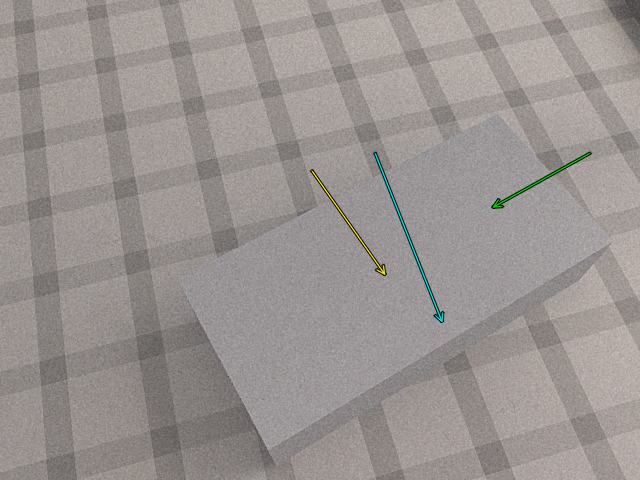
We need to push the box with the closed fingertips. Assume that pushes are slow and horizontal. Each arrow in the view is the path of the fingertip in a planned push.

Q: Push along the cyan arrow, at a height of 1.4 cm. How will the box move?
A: It slides, and turns clockwise by about 35° (seen from above).
